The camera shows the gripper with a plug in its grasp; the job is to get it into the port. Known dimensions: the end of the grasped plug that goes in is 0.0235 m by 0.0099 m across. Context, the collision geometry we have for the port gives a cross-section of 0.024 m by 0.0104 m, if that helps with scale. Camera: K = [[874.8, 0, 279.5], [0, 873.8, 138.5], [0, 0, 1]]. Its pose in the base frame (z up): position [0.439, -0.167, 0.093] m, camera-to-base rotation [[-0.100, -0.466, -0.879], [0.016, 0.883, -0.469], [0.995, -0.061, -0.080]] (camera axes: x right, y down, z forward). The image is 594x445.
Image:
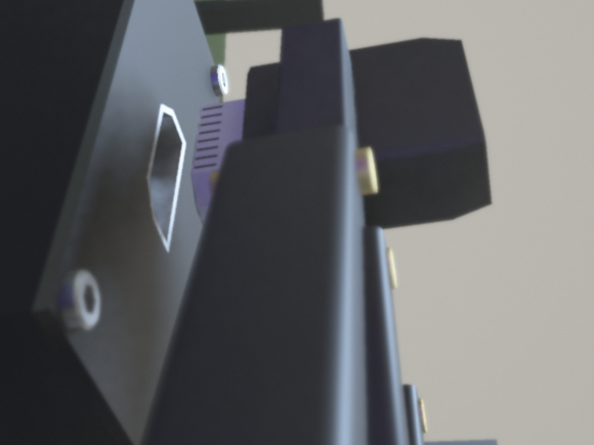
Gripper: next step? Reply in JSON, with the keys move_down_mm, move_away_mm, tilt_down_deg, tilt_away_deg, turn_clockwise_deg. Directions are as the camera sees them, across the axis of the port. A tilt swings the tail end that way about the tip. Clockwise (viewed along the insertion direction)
{"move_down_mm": 0.1, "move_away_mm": -0.2, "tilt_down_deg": 0, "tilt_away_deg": 0, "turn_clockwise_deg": 0}
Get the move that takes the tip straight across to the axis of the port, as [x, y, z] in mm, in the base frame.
[0.1, 0.2, 0.0]
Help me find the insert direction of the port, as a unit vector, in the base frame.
[-0.11, 0.04, -0.99]
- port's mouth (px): [166, 167]
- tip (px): [203, 161]
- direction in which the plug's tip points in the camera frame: [-0.98, 0.15, 0.16]
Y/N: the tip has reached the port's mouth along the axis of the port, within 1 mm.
no
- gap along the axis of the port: 6.4 mm
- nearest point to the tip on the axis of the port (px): [203, 161]
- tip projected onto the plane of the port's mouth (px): [166, 166]
